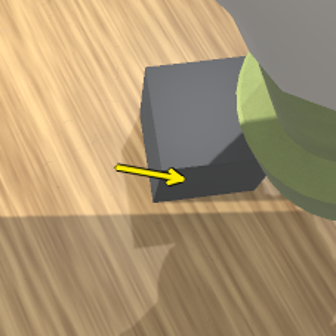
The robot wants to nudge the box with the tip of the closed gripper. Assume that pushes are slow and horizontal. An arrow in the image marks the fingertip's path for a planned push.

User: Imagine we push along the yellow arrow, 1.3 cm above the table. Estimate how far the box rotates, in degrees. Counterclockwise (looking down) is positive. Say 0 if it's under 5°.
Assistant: 17

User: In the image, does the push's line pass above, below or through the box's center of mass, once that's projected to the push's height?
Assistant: Below it

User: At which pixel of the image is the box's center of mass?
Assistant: (203, 132)

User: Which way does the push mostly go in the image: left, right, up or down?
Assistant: right
